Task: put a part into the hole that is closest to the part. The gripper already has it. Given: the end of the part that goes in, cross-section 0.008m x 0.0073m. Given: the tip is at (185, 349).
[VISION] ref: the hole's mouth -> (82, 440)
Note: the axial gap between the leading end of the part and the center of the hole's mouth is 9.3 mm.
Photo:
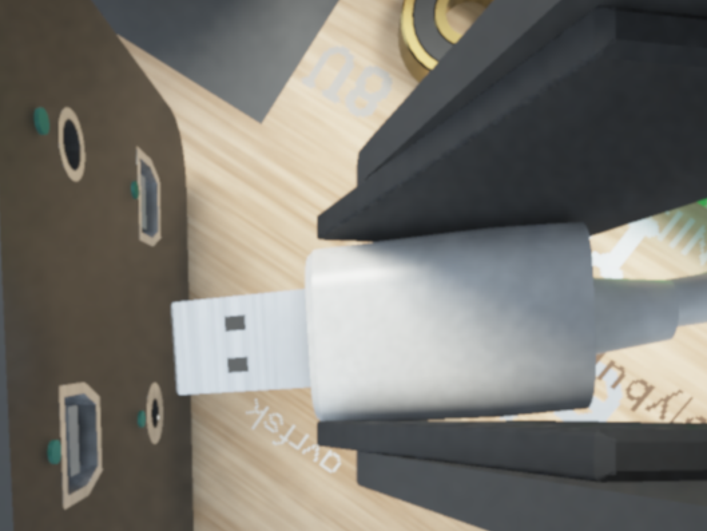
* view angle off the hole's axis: 69°

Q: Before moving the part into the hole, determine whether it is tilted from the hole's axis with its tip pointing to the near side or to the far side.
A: far side
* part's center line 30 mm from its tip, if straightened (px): (543, 341)

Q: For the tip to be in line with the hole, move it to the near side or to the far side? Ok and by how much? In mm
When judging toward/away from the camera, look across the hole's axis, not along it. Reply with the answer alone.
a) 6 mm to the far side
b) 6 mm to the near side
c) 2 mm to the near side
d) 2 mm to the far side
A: c

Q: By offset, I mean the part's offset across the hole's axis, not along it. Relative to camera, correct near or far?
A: Near
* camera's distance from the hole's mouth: 6.5 cm
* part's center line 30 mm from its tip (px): (551, 319)
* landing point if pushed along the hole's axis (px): (90, 351)

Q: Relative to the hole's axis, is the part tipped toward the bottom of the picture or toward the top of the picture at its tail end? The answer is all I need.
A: up

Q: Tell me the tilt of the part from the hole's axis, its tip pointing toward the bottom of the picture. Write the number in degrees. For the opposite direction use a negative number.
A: 3
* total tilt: 6°
